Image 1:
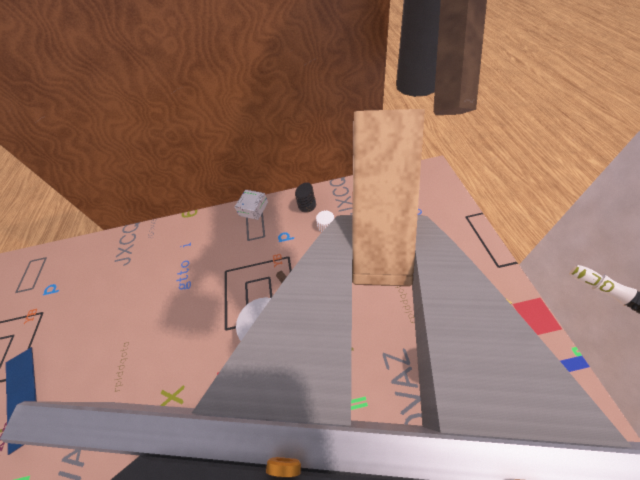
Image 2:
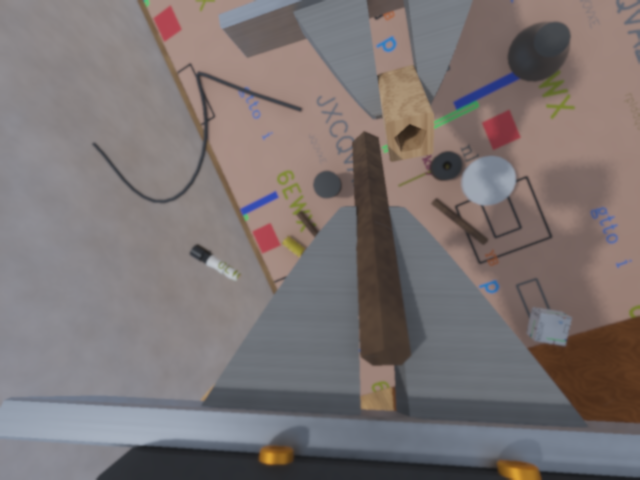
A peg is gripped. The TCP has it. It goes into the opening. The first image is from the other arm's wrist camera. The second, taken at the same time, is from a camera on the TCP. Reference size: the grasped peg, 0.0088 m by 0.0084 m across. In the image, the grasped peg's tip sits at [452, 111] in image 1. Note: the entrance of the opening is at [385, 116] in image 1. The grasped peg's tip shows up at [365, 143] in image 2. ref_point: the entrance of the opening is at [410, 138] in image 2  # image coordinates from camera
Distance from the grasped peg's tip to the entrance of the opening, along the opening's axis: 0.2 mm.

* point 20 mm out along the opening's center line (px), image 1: [389, 17]
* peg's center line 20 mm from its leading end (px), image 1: [461, 7]
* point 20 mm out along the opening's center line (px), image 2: [420, 176]
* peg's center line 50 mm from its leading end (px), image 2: [377, 266]
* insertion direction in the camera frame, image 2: [0.05, -0.76, 0.64]
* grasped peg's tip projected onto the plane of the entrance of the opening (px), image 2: [365, 143]
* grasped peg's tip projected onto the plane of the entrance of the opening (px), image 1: [452, 112]

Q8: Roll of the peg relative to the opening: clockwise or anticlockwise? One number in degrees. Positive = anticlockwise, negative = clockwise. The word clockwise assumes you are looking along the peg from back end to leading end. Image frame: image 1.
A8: -2

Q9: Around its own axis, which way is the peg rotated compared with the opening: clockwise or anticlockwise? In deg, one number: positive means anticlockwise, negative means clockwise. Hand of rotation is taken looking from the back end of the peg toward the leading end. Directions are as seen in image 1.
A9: -2

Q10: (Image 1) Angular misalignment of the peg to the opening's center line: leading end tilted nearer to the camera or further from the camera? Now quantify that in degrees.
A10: 0°
